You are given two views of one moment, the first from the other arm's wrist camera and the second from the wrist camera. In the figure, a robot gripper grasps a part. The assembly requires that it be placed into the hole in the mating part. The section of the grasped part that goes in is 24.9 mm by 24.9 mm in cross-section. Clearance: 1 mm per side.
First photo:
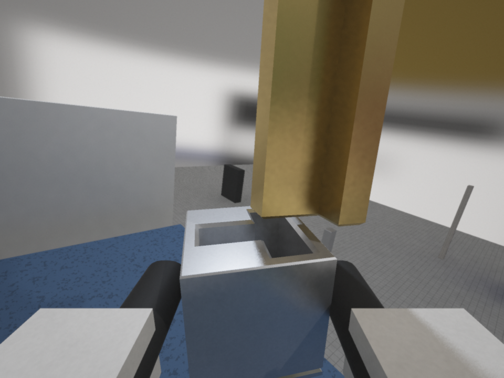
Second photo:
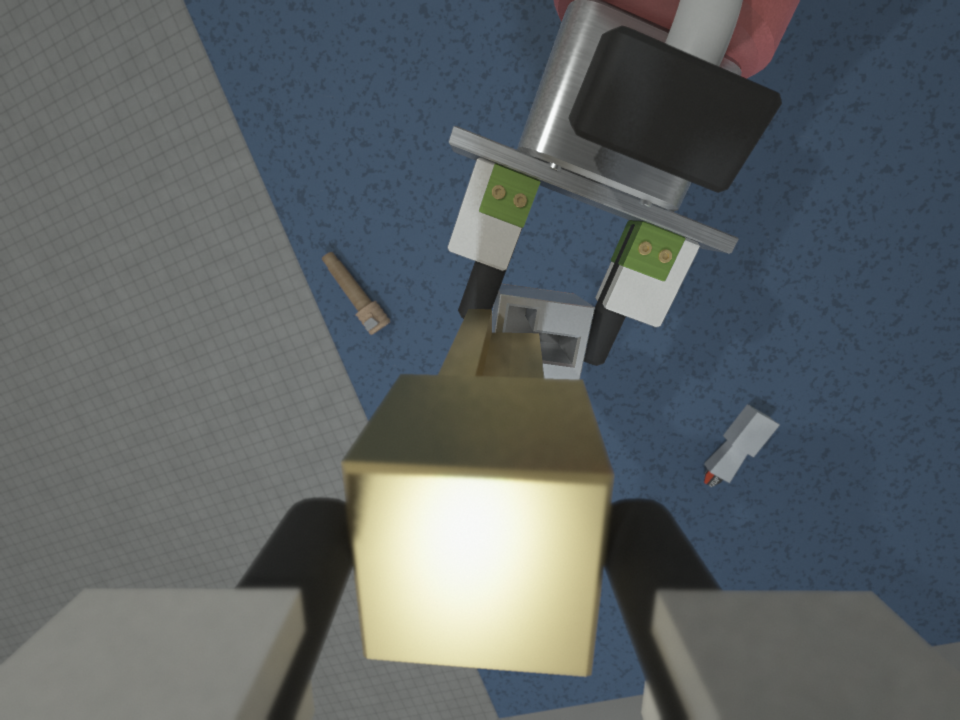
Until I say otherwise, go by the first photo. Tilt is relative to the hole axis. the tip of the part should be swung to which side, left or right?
right
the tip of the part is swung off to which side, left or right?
left
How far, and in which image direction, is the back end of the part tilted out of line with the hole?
3° to the right
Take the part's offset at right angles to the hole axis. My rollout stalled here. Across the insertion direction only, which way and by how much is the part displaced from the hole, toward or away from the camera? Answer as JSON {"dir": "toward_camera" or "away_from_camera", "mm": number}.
{"dir": "away_from_camera", "mm": 3.5}
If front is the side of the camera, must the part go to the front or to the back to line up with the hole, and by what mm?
To the front, 3.5 mm.
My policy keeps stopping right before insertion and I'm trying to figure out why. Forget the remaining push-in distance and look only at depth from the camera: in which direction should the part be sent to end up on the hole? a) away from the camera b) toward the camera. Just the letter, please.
b
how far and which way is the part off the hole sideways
13.4 mm right
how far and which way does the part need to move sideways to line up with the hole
13.4 mm left
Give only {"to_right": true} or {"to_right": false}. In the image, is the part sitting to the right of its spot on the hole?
{"to_right": true}
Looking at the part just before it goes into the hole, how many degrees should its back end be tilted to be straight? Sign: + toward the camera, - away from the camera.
+6°
